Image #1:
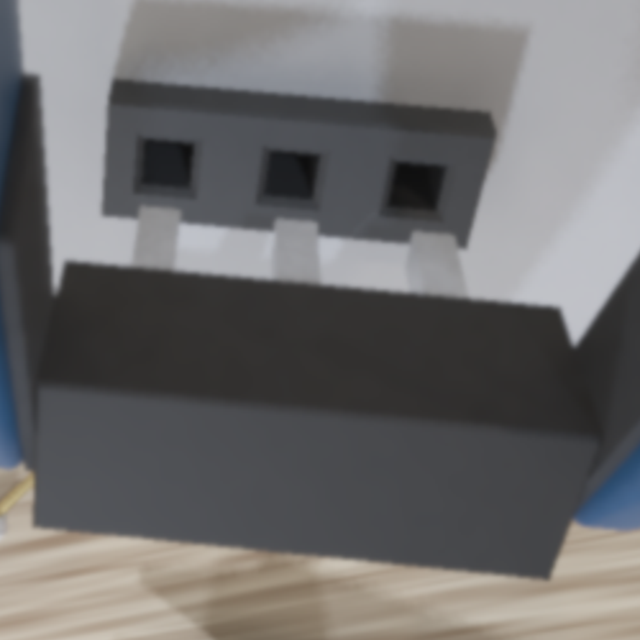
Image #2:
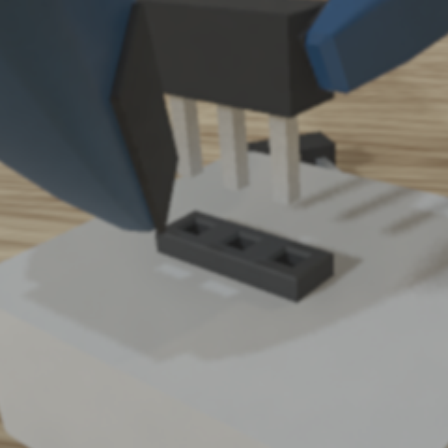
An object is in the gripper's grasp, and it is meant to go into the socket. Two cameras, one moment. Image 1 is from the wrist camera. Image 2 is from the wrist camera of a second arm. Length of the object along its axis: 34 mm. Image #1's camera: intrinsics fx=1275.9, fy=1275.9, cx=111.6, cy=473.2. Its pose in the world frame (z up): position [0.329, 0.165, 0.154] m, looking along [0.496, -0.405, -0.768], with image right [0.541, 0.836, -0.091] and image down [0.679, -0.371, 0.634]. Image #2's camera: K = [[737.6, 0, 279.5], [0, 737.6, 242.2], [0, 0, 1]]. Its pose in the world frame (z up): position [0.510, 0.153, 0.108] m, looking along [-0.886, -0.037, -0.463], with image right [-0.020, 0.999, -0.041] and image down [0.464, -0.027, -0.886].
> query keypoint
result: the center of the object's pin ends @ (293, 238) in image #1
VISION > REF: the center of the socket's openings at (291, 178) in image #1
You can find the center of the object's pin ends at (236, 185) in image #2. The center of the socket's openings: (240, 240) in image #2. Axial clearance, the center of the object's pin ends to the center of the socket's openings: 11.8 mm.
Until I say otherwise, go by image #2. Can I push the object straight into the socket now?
Yes. It's lined up and straight, so push it straight in.
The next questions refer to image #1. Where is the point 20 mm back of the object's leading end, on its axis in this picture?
(298, 366)
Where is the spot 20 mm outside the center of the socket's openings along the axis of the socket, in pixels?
(296, 287)
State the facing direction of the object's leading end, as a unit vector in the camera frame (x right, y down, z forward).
[0.09, -0.63, 0.77]
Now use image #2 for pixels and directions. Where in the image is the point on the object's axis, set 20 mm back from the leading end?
(228, 82)
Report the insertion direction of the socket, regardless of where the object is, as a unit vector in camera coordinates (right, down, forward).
[0.04, 0.89, 0.46]
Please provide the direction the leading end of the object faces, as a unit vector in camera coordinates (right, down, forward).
[0.04, 0.89, 0.46]
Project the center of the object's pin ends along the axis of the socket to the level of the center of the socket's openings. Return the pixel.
(240, 240)
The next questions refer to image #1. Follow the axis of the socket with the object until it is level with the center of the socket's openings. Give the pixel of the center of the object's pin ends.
(291, 178)
